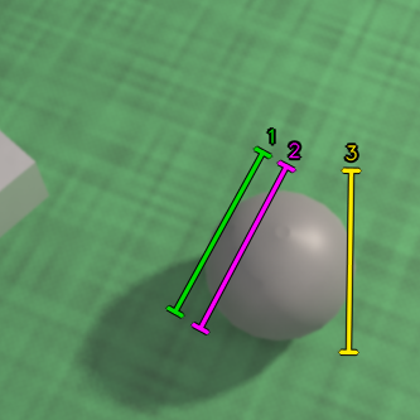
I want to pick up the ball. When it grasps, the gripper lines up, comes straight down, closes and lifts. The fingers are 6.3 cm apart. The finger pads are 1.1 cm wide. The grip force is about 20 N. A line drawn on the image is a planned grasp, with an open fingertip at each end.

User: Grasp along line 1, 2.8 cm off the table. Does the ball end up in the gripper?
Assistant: No.
